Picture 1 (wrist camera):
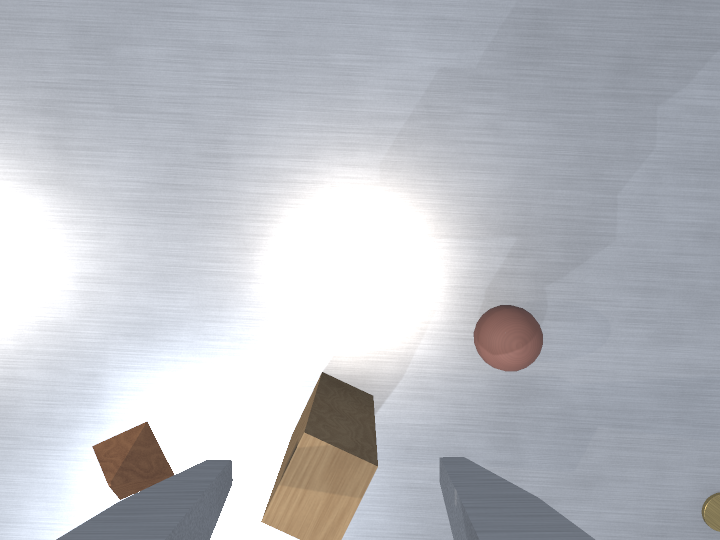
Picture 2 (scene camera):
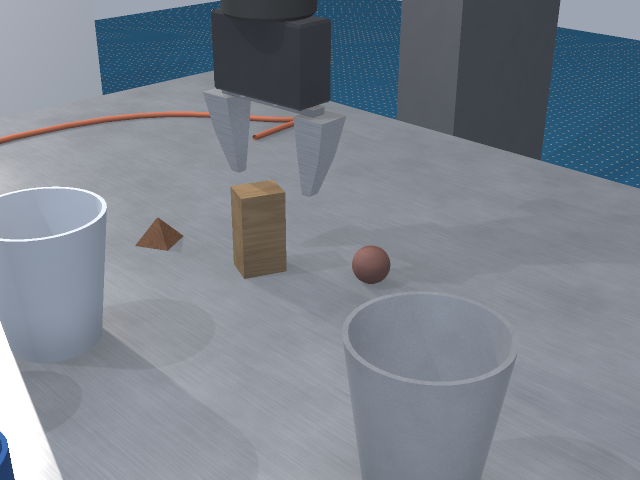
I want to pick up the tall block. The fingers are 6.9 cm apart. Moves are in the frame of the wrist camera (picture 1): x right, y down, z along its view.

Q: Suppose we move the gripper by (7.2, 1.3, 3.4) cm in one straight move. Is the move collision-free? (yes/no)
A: no

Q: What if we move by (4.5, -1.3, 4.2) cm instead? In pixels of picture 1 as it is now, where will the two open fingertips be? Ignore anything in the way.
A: (366, 396) and (529, 394)

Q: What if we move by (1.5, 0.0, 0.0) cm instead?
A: (277, 470) and (484, 468)

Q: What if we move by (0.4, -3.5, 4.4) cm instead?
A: (269, 343) and (430, 341)
